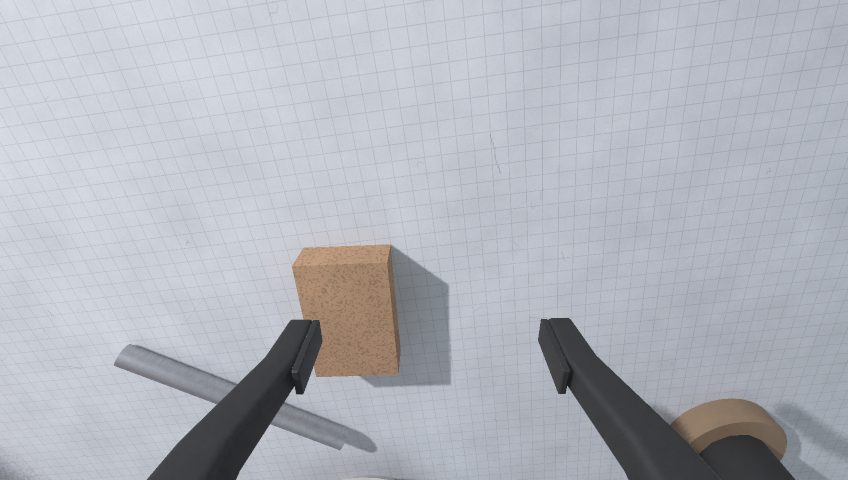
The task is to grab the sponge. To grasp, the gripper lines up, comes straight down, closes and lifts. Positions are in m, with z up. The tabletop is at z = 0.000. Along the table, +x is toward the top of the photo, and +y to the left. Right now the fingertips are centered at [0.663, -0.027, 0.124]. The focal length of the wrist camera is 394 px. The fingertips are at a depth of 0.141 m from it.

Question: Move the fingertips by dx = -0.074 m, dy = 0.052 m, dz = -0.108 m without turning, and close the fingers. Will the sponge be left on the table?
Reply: No.
